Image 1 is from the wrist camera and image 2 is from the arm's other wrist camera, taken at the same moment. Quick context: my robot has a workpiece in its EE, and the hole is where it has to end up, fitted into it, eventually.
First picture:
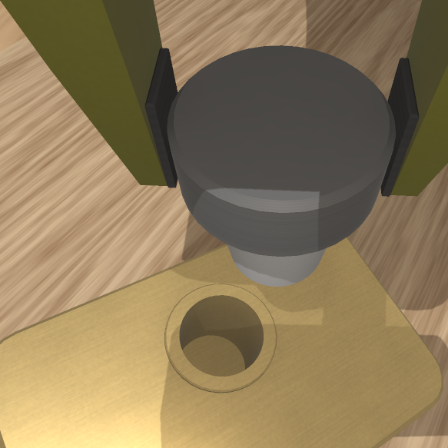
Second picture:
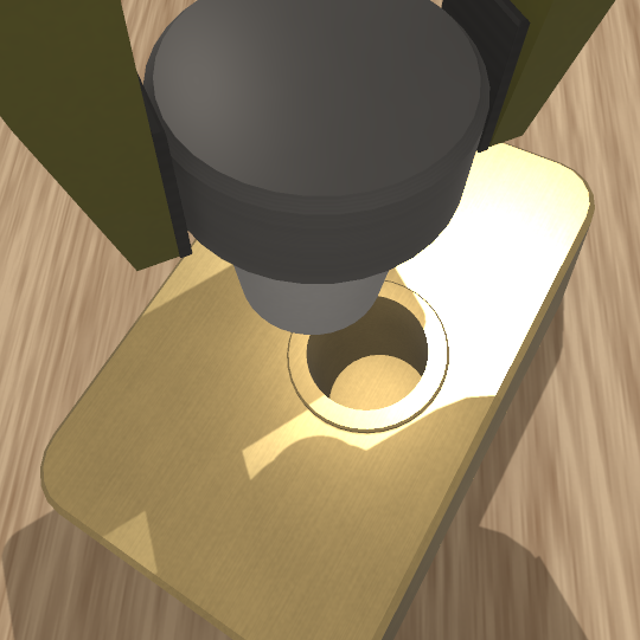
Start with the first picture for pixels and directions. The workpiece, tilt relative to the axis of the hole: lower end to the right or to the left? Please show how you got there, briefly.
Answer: Lower end at x=276, y=244
30 mm back along its center line: x=281, y=130
If it were straight, that would be at x=322, y=133
The difference has a component of 39.9 px to the left
At about 7.41 px/mm, that's 39.9 / 7.41 = 5.4 mm
Its upper end leans asin(5.4 / 30) = 10° that way, so its lower end points to the right
So: right
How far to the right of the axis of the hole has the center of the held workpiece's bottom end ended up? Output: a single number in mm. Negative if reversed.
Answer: 4.3
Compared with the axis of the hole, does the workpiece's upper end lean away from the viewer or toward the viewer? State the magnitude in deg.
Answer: toward, 3°
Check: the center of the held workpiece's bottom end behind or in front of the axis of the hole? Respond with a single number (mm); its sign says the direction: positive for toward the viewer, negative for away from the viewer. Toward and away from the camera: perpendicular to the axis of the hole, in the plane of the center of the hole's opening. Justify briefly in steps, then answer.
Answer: The first picture: lower end at x=276, y=244, hole at x=222, y=334
The second picture: lower end at x=311, y=271, hole at x=366, y=350
Let g be the gap along the axis, d the offset away from the first picture's camera, and s the offset to the right in the first picture
s ≈ 4.3 mm
In the first picture it looks 18.7 mm out along the axis: 0.35 g + 0.94 d - 0.05 s = 18.7
In the second picture it looks 11.0 mm out along the axis: 0.36 g - 0.93 d + 0.01 s = 11.0
Solving: g = 42.0 mm, d = 4.5 mm
So: -4.5
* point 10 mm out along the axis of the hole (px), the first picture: x=226, y=319
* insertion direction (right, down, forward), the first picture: [-0.21, 0.52, 0.83]
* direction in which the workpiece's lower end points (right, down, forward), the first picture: [-0.02, 0.53, 0.85]
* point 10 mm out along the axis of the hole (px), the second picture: x=361, y=329
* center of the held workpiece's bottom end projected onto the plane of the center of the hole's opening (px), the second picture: x=347, y=378
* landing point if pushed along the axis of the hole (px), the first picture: x=243, y=324
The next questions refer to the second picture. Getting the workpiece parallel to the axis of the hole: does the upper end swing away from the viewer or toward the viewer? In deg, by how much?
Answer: toward, 3°
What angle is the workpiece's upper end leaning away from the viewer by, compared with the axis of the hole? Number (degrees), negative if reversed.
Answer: 3
